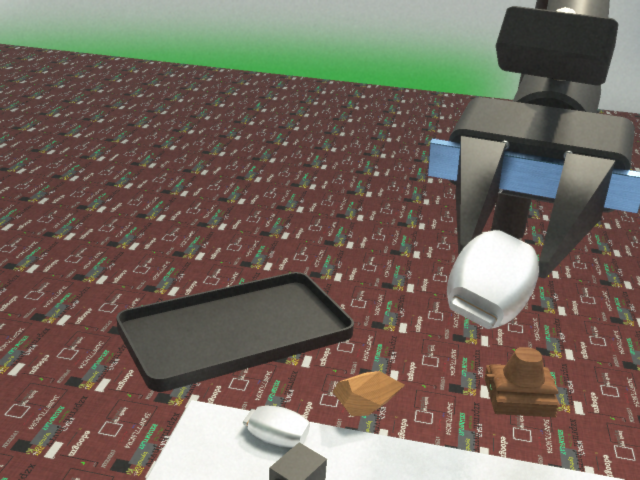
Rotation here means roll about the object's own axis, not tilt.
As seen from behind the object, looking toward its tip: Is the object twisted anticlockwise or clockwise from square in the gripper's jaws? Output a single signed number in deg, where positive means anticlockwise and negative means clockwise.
14
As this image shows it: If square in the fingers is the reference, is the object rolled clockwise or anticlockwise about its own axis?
clockwise
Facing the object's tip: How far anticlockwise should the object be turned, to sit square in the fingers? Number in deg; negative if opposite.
14
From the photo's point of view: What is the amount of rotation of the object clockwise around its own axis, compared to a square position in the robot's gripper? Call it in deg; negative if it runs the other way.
14
